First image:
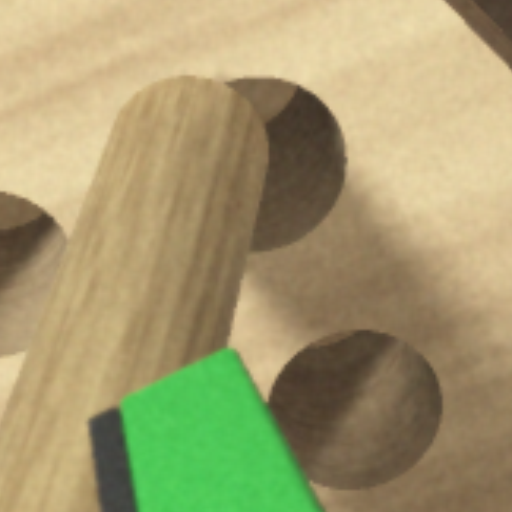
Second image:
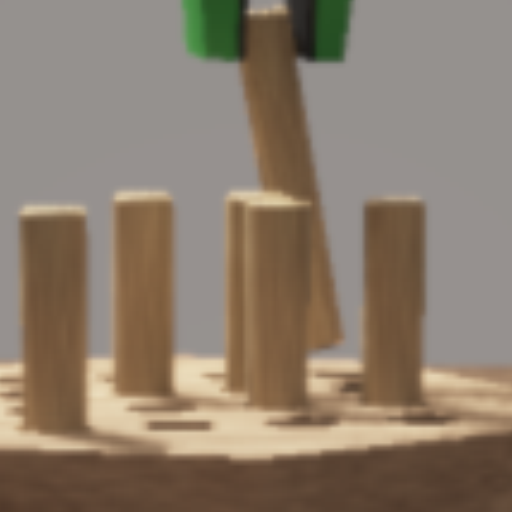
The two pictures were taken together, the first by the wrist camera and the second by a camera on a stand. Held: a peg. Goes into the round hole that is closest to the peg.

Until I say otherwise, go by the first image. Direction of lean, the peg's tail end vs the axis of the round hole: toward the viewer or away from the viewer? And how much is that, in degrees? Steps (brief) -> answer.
Tip at [189, 148]
50 mm back along its center line: [104, 432]
If it were straight, that would be at [234, 376]
The difference has a component of 28.9 px away from the viewer
At about 14.11 px/mm, that's 28.9 / 14.11 = 2.0 mm
Its tail end leans asin(2.0 / 50) = 2° that way, so its tip points toward the viewer
Answer: Away, 2°
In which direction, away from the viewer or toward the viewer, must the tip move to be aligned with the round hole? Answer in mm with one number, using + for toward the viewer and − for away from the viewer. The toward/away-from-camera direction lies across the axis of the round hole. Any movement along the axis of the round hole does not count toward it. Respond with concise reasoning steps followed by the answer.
The first image: tip at [189, 148], round hole at [254, 166]
The second image: tip at [317, 347], round hole at [339, 374]
Let g be the gap along the axis, d the offset away from the first image's camera, and s the offset to the right in the first image
s ≈ -5.0 mm
In the first image it looks -2.9 mm out along the axis: 0.31 g + 0.95 d + 0.04 s = -2.9
In the second image it looks 6.3 mm out along the axis: 0.99 g - 0.13 d + 0.01 s = 6.3
Solving: g = 5.8 mm, d = -4.7 mm
Answer: -4.7
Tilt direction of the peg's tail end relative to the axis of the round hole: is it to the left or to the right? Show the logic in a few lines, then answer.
Tip at [189, 148]
50 mm back along its center line: [104, 432]
If it were straight, that would be at [234, 376]
The difference has a component of 140.4 px to the left
At about 15.49 px/mm, that's 140.4 / 15.49 = 9.1 mm
Its tail end leans asin(9.1 / 50) = 10° that way, so its tip points to the right
Answer: Left
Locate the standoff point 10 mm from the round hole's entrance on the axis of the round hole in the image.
[264, 202]
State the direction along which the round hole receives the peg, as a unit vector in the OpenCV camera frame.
[0.04, -0.45, 0.89]
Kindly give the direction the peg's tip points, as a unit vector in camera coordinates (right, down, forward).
[0.20, -0.52, 0.83]
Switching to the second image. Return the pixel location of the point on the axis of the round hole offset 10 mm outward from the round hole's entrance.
[339, 331]
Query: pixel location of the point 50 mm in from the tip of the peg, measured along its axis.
[280, 136]
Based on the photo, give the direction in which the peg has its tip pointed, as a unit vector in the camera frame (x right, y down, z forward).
[0.17, 0.96, 0.22]
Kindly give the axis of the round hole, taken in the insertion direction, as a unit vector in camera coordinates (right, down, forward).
[-0.01, 0.98, 0.18]
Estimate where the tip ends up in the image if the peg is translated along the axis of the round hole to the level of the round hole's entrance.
[316, 371]
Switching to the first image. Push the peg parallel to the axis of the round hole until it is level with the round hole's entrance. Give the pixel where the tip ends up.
[185, 128]
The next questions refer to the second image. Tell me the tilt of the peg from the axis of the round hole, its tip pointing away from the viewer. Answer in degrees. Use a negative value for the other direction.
3
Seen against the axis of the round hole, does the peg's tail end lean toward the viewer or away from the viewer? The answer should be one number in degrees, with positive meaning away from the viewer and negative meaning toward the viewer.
-3
